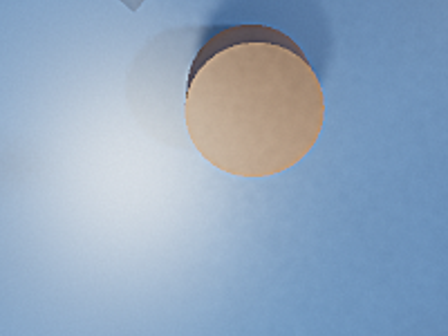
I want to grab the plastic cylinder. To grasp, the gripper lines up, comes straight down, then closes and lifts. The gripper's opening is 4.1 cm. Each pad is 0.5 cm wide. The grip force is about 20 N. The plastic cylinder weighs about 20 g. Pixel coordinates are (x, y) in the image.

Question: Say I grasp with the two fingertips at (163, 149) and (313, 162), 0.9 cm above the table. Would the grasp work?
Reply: No
